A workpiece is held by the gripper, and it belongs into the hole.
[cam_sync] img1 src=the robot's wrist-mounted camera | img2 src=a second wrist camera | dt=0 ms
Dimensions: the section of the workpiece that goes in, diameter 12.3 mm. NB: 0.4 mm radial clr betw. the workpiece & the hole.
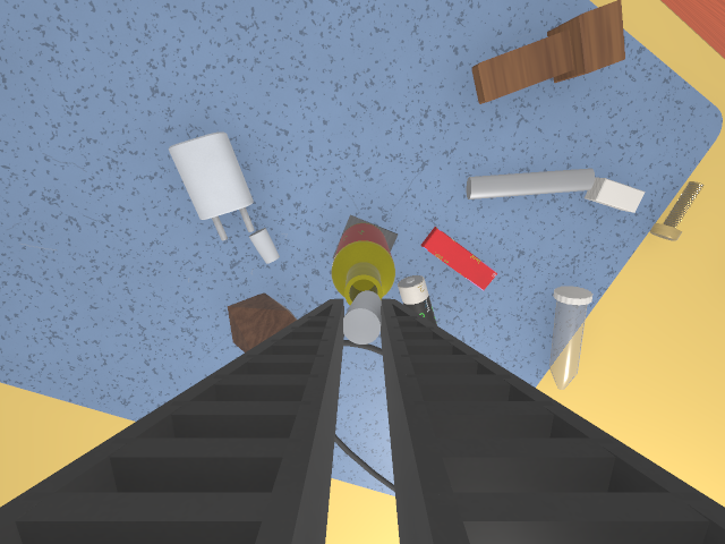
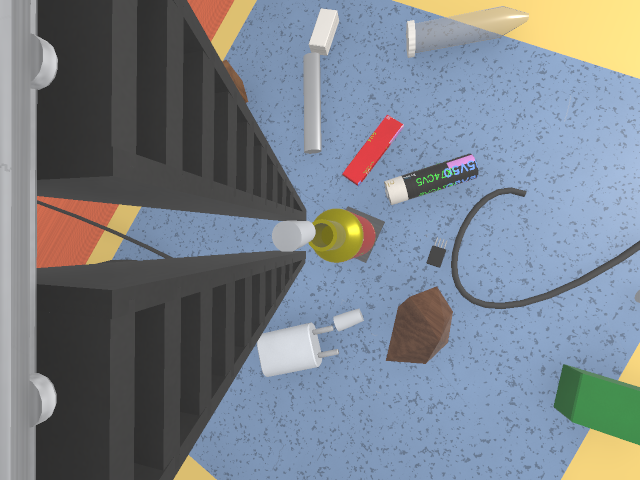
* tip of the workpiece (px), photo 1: [367, 303]
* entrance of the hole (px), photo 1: [363, 293]
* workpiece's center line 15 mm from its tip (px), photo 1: [363, 318]
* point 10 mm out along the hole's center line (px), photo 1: [363, 300]
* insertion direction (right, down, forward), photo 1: [0.00, -0.27, 0.96]
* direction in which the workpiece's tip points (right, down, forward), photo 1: [0.11, -0.26, 0.96]
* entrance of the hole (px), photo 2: [321, 235]
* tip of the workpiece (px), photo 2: [304, 231]
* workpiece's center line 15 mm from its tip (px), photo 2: [293, 234]
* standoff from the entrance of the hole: 20.2 mm
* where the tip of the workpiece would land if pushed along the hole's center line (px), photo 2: [316, 232]
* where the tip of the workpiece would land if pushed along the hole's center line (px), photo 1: [367, 287]
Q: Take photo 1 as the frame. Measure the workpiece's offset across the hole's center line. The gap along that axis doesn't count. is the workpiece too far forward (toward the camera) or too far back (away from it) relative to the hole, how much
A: too far forward, 2.5 mm
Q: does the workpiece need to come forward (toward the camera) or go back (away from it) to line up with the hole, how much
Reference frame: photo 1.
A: back, 2.5 mm
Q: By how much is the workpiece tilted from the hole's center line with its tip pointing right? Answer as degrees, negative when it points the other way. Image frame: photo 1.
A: 6.5
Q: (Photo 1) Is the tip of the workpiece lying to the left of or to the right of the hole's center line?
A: right
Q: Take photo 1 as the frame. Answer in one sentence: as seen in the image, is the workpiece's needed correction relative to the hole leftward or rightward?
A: Its needed correction is leftward.
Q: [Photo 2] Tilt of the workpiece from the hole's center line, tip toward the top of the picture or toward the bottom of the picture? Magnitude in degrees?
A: 6.5° up
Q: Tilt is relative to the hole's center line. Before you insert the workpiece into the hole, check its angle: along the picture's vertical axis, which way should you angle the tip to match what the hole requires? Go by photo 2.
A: Down
